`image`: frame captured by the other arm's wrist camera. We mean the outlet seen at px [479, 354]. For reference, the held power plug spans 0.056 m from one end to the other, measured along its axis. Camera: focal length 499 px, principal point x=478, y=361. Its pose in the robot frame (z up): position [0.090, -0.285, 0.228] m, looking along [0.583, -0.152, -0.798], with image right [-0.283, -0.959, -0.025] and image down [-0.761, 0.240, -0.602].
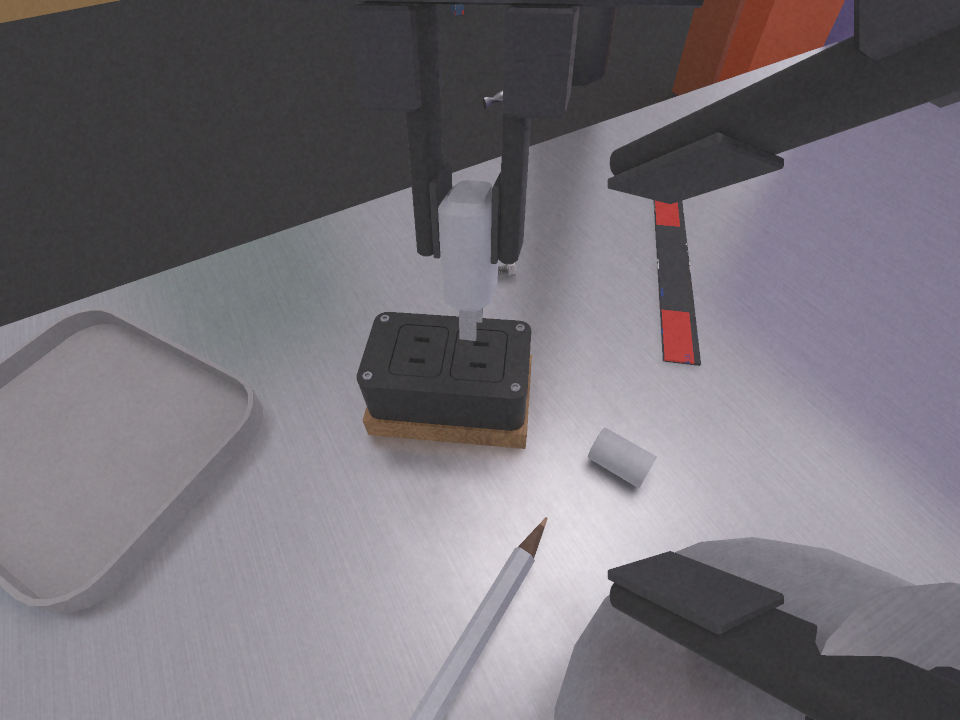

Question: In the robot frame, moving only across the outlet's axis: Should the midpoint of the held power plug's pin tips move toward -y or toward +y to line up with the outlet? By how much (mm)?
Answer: 6.5 mm -y
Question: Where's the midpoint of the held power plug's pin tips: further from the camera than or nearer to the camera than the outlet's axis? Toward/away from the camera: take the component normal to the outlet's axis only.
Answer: Nearer
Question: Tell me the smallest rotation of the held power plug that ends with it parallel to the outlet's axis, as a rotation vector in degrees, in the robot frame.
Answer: [-5, -13, 0]
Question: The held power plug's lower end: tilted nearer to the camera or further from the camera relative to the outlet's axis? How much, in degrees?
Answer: 14.2 degrees nearer
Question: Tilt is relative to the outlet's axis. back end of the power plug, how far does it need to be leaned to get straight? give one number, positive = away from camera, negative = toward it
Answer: -14.2°
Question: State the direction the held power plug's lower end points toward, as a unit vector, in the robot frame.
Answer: [-0.23, 0.09, -0.97]
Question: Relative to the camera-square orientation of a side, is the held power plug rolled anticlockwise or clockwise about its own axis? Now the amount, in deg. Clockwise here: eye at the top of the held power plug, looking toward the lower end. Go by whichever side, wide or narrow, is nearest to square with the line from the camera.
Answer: 12.5 degrees clockwise
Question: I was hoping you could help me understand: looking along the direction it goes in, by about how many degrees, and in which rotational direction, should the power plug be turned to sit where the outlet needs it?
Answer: 4.9° counterclockwise
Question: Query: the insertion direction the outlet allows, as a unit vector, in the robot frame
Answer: [0.00, 0.00, -1.00]
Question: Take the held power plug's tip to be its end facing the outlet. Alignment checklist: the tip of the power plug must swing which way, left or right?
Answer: right
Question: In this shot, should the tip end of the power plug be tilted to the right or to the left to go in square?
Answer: It should be tilted to the right.
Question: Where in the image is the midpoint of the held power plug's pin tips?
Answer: x=471, y=330
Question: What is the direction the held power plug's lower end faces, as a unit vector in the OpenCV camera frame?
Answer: [0.00, 0.78, 0.63]
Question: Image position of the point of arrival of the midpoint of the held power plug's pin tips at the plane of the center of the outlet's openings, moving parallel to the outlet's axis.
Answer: x=474, y=380
